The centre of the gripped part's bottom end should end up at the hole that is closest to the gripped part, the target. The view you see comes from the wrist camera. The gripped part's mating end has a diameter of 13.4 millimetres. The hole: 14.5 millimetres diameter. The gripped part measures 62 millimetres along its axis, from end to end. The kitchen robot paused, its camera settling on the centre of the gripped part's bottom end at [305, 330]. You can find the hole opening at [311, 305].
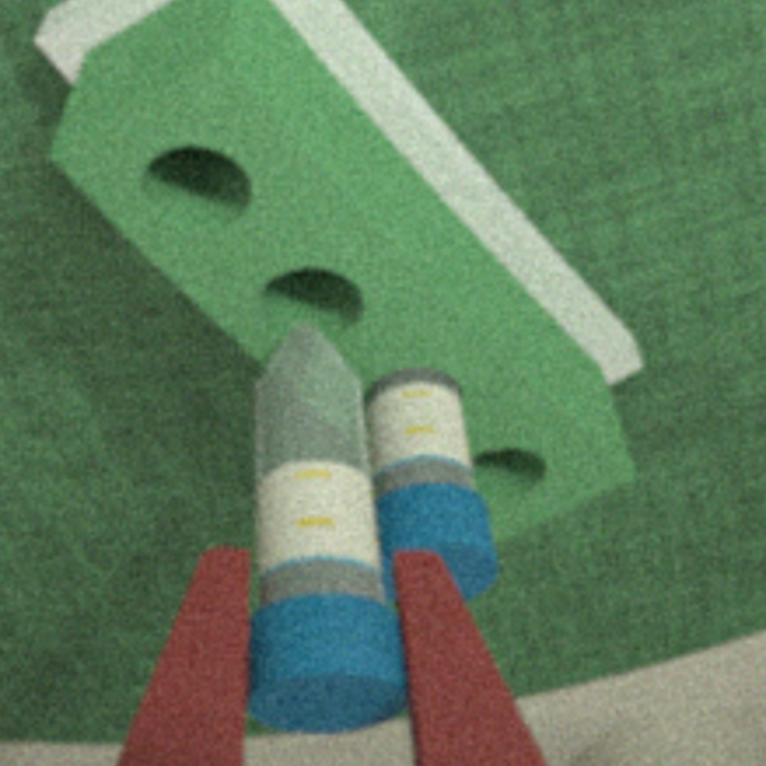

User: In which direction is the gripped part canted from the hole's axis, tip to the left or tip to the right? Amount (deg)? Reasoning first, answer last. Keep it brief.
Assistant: Tip at [305, 330]
50 mm back along its center line: [322, 621]
If it were straight, that would be at [306, 616]
The difference has a component of 15.7 px to the right
At about 9.45 px/mm, that's 15.7 / 9.45 = 1.7 mm
Its rear end leans asin(1.7 / 50) = 2° that way, so its tip points to the left
Final answer: left, 2°
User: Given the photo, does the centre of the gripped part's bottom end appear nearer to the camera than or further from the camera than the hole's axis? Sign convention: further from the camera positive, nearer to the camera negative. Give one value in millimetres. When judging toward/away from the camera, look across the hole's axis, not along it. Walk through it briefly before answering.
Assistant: Tip at [305, 330], hole at [311, 305]
Gap along the axis ≈ 0.2 mm
Pushed straight in, it lands at [305, 329]
Its miss has a component of 24.4 px further from the camera
Scale that way ≈ 4.95 px/mm
Offset = 24.4 / 4.95 = 4.9 mm
Final answer: 4.9
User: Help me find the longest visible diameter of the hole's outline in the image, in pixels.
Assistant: 106 px
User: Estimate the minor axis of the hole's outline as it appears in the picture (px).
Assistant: 73 px
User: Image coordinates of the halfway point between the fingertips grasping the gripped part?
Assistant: [321, 560]
